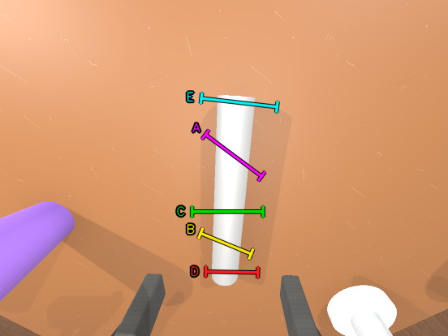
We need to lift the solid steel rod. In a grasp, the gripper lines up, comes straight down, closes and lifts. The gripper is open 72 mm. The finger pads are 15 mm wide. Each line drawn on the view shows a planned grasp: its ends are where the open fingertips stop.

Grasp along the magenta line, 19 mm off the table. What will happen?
It slips out of the fingers as they lift.
